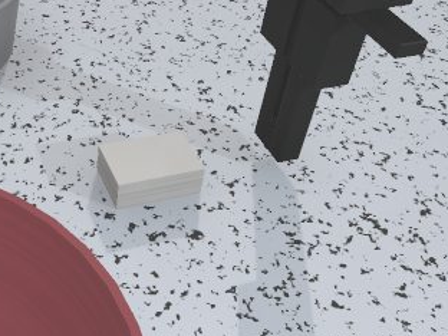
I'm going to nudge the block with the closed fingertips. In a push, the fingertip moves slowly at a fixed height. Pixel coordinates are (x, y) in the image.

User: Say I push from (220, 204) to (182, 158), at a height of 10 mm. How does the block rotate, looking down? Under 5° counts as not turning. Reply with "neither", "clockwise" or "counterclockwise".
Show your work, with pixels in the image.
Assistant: In the image, it goes mostly up.
The center of mass is at (149, 169).
The push's line passes right of the center of mass.
Pushing up, right of the center of mass, turns it counterclockwise.
Answer: counterclockwise
